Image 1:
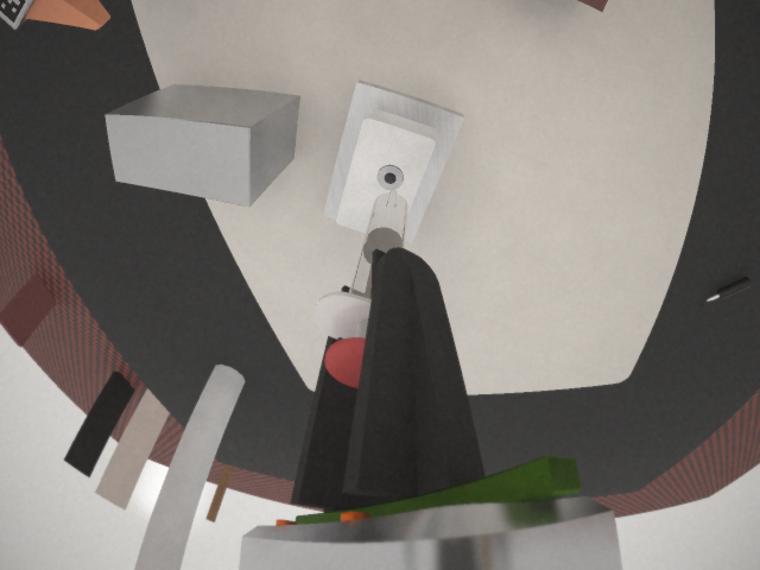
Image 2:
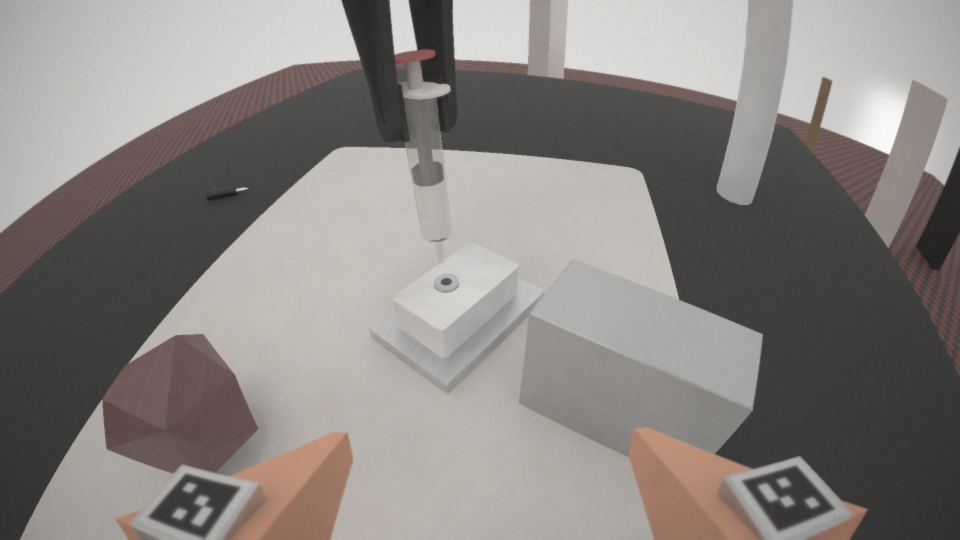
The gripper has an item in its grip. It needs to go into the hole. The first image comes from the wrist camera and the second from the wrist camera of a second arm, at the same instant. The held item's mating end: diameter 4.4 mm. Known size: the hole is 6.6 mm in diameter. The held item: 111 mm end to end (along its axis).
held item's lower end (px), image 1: (393, 191)
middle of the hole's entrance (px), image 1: (390, 178)
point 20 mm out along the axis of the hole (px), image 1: (385, 194)
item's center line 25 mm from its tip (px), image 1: (389, 213)
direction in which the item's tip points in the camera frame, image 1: [0.10, -0.62, 0.78]
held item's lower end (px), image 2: (441, 261)
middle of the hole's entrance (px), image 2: (446, 281)
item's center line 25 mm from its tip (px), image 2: (435, 223)
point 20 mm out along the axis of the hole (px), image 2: (444, 253)
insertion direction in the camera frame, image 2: [0.01, 0.78, 0.63]
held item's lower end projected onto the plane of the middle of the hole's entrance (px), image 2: (442, 277)
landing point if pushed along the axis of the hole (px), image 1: (396, 182)

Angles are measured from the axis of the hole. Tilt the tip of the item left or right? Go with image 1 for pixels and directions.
Right

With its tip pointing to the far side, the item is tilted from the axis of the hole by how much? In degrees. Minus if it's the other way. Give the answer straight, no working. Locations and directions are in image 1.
3

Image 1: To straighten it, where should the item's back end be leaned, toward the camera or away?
It should be leaned away from the camera.

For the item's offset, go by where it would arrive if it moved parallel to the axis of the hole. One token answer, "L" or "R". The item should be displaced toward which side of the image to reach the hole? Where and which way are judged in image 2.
R

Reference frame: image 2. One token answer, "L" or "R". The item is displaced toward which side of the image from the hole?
L
